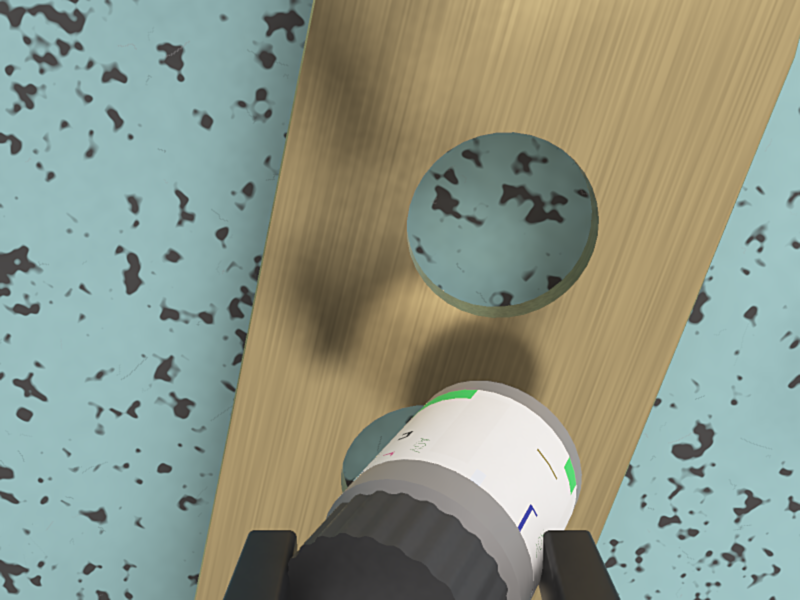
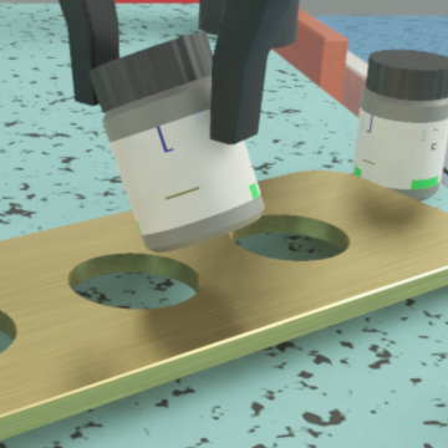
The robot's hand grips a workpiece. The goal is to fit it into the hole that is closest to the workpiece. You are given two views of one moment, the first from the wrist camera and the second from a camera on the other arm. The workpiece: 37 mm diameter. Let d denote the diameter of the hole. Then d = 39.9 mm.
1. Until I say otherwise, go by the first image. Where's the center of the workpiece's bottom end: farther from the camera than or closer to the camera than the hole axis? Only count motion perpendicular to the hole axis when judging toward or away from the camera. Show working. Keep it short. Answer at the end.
The first image: leading end at (497,456), hole at (425,480)
The second image: leading end at (206,233), hole at (134,279)
Let g be the gap along the axis, d the offset away from the first image's camera, and s the offset to the right in the first image
s ≈ 16.4 mm
In the first image it looks -4.2 mm out along the axis: 0.55 g + 0.83 d - 0.06 s = -4.2
In the second image it looks 14.0 mm out along the axis: 0.91 g - 0.35 d - 0.23 s = 14.0
Solving: g = 14.4 mm, d = -13.4 mm
=> Closer
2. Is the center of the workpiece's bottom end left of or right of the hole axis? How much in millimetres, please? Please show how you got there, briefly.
Leading end at (497,456), hole at (425,480)
Gap along the axis ≈ 14.3 mm
Pushed straight in, it lands at (490,423)
Its miss has a component of 71.0 px right
Scale that way ≈ 4.33 px/mm
Offset = 71.0 / 4.33 = 16.4 mm
=> 16.4 mm right
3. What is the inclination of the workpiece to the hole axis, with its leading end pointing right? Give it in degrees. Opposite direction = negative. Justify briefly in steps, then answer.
Leading end at (497,456)
30 mm back along its center line: (440,539)
If it were straight, that would be at (516,547)
The difference has a component of 74.0 px left
At about 5.63 px/mm, that's 74.0 / 5.63 = 13.1 mm
Its rear end leans asin(13.1 / 30) = 26° that way, so its leading end points right
=> 26
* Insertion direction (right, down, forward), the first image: [0.00, -0.35, 0.94]
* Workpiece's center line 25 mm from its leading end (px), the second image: (179,152)
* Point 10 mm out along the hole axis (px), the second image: (135,248)
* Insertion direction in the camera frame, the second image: [-0.05, 0.87, 0.48]
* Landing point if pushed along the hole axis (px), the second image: (204,278)
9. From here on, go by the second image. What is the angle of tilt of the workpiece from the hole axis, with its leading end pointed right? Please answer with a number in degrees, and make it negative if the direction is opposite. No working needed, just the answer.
21
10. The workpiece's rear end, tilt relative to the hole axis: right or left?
Left
